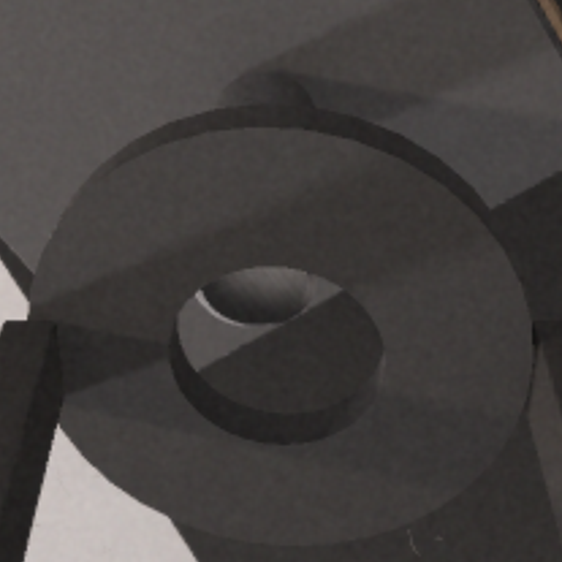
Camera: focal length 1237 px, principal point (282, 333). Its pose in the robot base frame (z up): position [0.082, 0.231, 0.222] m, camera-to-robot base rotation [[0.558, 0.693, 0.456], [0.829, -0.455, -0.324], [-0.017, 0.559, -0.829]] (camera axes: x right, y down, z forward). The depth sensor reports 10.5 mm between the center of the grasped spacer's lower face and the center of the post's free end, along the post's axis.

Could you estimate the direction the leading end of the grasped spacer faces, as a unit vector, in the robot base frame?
[0.04, 0.06, -1.00]
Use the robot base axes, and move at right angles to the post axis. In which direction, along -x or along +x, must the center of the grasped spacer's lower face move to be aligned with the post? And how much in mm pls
-x, 2 mm
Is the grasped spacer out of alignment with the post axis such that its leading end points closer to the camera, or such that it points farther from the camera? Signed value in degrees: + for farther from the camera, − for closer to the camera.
-0.4
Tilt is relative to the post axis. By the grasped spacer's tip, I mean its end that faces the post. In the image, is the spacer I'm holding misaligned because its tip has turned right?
Yes
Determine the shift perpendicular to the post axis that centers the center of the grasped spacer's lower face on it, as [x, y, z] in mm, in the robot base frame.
[-2.0, -2.8, 0.0]
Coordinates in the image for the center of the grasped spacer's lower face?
(281, 330)
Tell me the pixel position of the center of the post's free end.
(253, 279)
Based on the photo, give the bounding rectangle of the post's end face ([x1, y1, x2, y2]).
[199, 232, 307, 324]
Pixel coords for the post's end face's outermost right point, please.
(307, 282)
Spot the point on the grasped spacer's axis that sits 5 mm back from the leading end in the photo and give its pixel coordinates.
(276, 356)
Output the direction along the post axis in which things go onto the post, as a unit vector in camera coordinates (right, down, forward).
[0.02, -0.56, 0.83]
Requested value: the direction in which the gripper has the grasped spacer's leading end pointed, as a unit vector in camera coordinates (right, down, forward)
[0.09, -0.56, 0.82]
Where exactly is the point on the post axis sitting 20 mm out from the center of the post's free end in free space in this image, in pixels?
(246, 380)
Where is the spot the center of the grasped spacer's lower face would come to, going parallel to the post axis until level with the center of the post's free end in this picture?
(282, 280)
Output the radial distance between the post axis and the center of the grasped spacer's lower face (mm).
3 mm
